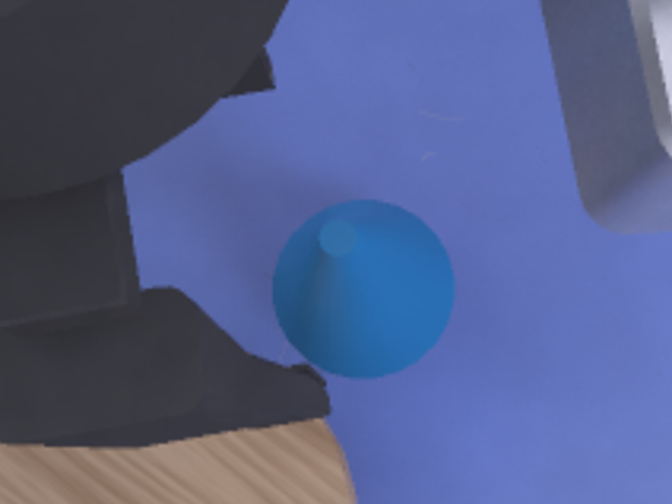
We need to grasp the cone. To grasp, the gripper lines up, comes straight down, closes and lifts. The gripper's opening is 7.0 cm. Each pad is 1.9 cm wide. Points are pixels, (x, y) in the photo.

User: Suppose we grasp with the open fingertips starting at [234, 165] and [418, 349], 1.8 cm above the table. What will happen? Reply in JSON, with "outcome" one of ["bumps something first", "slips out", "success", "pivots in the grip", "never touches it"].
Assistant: {"outcome": "success"}
